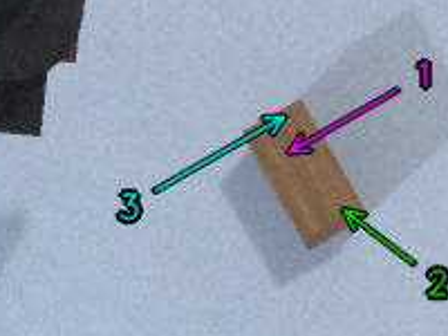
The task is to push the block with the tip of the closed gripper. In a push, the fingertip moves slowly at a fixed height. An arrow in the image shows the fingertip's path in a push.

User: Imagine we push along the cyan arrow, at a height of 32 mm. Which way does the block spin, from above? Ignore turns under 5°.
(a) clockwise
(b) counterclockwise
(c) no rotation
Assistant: a

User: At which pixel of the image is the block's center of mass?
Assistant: (304, 176)

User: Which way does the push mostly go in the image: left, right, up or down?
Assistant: right

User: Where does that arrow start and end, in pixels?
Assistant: From (155, 190) to (283, 117)
